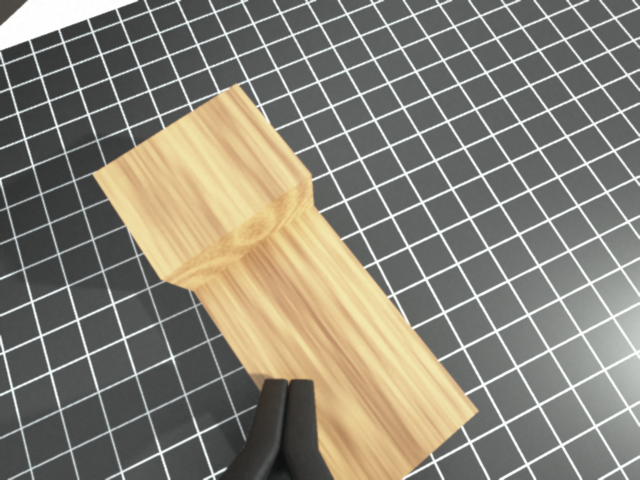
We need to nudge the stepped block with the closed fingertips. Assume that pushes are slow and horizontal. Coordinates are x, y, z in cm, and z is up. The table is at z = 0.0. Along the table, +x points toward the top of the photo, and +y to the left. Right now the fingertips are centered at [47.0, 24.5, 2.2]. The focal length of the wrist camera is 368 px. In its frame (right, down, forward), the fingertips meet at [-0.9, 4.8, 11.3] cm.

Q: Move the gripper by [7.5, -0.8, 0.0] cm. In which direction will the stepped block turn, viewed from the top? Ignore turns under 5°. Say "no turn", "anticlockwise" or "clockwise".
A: anticlockwise

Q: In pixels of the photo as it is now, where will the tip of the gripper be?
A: [316, 171]
